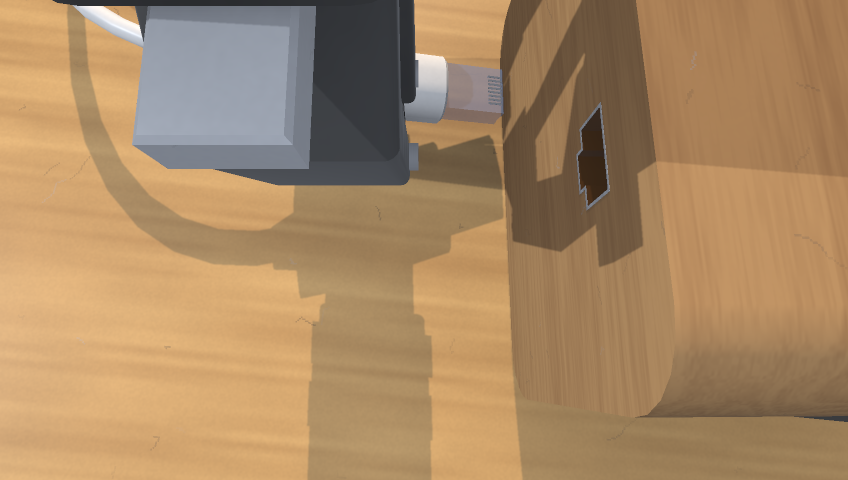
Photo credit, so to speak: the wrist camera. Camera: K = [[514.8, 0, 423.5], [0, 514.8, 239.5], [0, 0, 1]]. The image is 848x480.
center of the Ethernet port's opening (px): (593, 157)
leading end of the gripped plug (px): (498, 97)
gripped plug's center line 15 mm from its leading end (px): (441, 90)
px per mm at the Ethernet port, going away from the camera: 2.7
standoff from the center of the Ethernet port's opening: 3 mm
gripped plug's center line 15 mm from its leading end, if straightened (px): (439, 95)
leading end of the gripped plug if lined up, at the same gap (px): (575, 157)
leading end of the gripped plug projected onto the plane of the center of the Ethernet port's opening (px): (508, 97)
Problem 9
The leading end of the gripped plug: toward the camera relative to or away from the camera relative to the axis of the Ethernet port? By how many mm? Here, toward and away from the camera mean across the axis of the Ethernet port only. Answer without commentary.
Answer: away, 60 mm
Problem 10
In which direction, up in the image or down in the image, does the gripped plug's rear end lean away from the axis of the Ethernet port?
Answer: up
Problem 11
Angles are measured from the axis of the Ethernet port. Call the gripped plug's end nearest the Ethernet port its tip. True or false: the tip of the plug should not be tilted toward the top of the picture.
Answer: False
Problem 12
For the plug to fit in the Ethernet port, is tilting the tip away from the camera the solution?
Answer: No
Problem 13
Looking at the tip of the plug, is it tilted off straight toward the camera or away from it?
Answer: Away
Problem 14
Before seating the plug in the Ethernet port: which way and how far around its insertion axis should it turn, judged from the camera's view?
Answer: counterclockwise 4°
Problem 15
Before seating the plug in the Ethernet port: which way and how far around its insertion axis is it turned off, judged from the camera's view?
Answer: clockwise 4°
